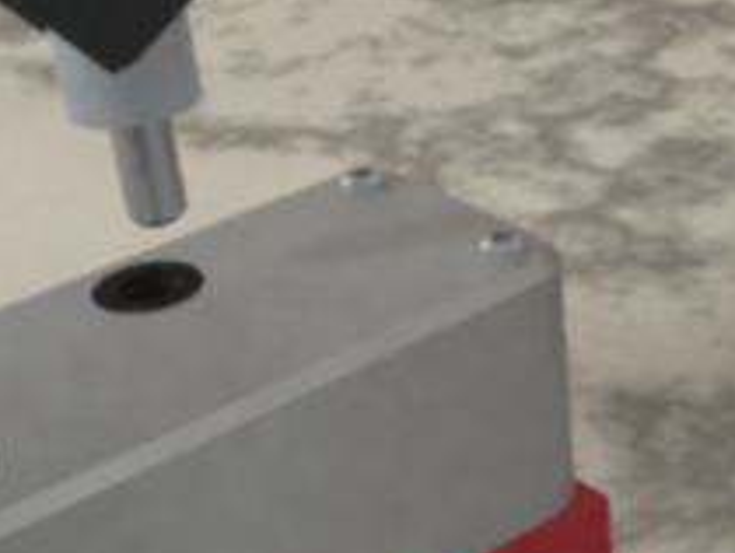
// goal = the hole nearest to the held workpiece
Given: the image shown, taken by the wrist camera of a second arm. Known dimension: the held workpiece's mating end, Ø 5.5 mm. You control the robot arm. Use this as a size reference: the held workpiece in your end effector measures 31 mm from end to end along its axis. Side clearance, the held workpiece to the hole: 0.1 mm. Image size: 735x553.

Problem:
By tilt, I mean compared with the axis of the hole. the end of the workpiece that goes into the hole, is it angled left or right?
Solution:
right
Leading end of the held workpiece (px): (159, 218)
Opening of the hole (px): (148, 286)
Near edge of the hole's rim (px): (150, 300)
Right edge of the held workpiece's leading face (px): (180, 214)
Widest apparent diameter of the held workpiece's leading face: 43 px
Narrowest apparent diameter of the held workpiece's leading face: 16 px
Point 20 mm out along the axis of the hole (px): (111, 81)
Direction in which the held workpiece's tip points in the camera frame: [0.12, 0.90, 0.42]
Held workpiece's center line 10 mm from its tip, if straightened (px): (141, 115)
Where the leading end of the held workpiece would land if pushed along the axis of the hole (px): (170, 280)
